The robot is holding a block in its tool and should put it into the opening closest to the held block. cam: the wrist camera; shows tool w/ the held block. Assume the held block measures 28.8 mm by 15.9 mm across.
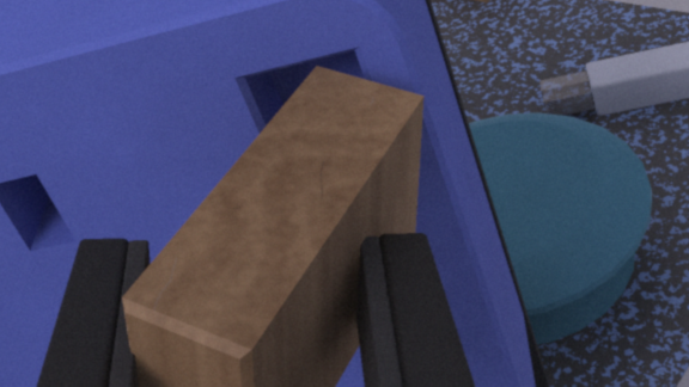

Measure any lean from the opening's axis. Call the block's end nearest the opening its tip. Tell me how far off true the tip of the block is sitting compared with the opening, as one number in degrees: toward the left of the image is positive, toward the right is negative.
-24.5°
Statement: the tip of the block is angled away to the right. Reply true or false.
true
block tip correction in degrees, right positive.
-24.5
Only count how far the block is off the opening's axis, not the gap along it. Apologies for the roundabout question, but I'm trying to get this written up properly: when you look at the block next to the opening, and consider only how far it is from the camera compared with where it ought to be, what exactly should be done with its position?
Move it farther from the camera
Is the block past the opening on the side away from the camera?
No
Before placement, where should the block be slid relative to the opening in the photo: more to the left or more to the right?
It should be slid more to the left.
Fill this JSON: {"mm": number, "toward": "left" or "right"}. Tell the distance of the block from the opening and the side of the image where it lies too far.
{"mm": 6, "toward": "right"}
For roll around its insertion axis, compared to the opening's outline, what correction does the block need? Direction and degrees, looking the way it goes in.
Counterclockwise 17.6°
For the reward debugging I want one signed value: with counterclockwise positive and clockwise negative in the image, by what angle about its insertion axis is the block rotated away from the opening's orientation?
-17.6°
